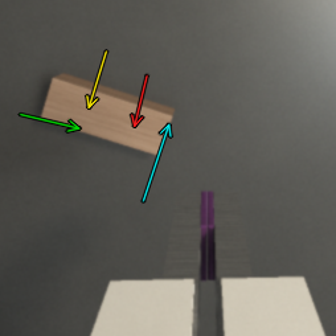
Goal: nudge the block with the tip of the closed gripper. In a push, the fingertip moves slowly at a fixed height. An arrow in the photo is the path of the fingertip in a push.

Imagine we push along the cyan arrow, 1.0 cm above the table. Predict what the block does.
It slides, and turns counterclockwise by about 30° (seen from above).
